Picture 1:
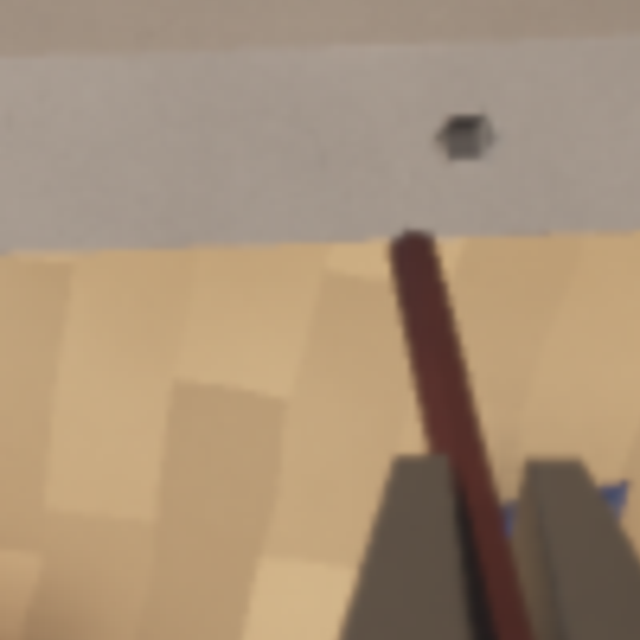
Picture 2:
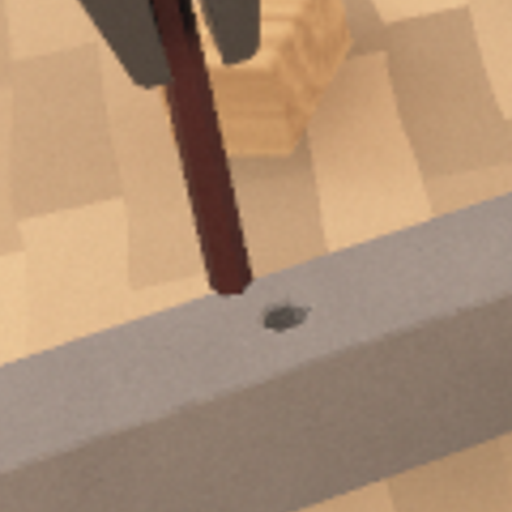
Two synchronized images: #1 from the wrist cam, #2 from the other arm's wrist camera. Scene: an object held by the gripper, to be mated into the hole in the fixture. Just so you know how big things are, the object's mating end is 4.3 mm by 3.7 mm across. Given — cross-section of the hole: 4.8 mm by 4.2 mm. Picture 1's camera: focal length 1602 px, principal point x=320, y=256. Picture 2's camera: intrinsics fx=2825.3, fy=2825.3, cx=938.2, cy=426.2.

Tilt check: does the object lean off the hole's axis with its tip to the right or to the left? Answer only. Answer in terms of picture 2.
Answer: left
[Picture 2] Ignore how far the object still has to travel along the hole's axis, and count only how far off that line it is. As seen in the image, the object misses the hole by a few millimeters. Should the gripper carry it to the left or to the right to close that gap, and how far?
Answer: To the right, 4.2 mm
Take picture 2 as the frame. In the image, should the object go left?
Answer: No
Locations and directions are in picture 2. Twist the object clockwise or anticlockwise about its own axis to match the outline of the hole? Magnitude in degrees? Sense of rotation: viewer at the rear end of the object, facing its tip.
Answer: Hard to tell from this view: probably between 10° clockwise and 21° anticlockwise. I'd look again from closer, or from another side.
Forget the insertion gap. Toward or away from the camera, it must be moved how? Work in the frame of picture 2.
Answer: Away from the camera
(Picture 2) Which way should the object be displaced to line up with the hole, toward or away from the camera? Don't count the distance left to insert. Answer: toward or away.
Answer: away
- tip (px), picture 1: x=412, y=249
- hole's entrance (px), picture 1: x=467, y=141
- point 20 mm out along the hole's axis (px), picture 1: x=500, y=294
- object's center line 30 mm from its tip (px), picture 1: x=477, y=538
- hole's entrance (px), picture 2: x=284, y=314
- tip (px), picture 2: x=232, y=286
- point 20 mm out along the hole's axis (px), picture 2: x=239, y=146
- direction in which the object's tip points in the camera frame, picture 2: [0.03, 0.79, 0.61]
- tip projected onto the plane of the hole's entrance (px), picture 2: x=250, y=352
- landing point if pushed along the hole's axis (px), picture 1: x=404, y=191
